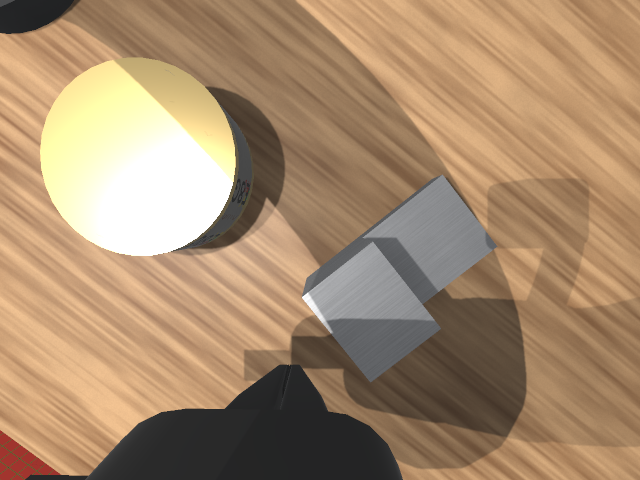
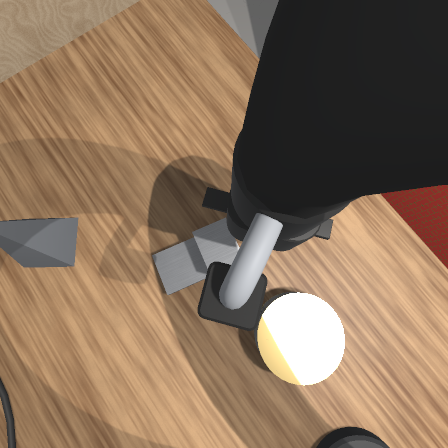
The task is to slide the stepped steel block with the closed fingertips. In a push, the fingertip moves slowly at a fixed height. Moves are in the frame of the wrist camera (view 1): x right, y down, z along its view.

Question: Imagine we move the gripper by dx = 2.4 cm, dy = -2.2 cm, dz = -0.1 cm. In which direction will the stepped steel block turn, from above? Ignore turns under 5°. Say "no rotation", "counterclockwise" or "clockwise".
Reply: no rotation
